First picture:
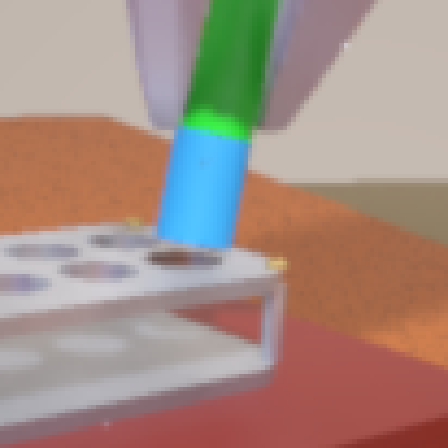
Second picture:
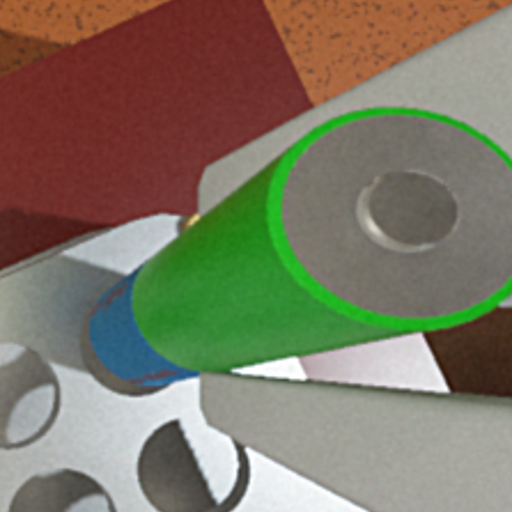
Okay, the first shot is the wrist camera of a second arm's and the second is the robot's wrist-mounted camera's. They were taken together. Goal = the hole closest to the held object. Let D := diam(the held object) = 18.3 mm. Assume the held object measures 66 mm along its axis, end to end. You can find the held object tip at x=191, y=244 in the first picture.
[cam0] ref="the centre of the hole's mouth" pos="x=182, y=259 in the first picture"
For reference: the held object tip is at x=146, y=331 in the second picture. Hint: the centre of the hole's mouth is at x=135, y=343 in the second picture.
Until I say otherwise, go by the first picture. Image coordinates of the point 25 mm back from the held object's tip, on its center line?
x=213, y=139
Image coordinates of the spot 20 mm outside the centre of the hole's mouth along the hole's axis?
x=185, y=175
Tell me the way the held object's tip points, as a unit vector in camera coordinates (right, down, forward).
[-0.20, 0.97, 0.11]
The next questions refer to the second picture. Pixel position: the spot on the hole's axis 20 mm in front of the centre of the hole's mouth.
x=192, y=352
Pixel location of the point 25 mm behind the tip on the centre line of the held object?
x=203, y=305
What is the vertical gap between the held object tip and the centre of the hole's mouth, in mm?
3.7
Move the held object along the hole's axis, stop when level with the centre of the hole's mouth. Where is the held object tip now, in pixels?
x=137, y=330
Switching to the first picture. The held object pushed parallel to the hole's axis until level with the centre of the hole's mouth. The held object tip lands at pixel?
x=191, y=259
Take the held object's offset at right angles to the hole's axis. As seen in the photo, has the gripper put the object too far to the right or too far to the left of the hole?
It has put it too far to the right.
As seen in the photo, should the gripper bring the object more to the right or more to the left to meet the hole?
It should bring it more to the left.
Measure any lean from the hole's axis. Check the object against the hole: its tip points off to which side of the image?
Left
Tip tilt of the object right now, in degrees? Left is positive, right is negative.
+9°
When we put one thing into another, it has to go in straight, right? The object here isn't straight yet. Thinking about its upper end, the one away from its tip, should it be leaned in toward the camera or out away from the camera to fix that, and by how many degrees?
In toward the camera, 9 degrees.
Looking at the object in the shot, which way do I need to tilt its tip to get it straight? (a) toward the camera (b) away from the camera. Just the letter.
b
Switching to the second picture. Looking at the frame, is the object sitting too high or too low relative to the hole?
Too high
